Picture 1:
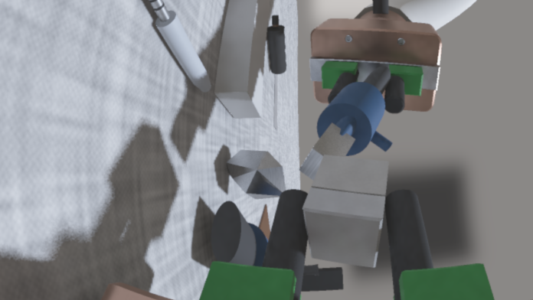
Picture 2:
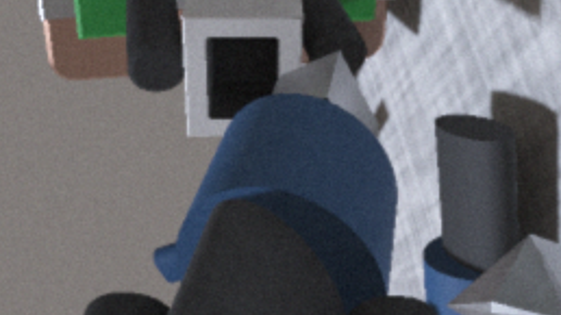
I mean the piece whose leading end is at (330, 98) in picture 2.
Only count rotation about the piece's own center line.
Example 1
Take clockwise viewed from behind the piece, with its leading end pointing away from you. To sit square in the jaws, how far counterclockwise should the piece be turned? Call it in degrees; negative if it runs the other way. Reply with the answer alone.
-30
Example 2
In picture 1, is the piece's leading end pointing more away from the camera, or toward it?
Toward
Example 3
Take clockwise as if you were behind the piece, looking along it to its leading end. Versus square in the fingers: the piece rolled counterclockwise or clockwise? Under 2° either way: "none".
Counterclockwise
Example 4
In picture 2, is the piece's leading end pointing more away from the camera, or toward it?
Away
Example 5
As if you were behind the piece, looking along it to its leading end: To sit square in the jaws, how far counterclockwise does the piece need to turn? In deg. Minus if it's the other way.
-30
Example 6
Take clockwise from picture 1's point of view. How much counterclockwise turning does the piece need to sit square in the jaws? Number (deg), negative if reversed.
30
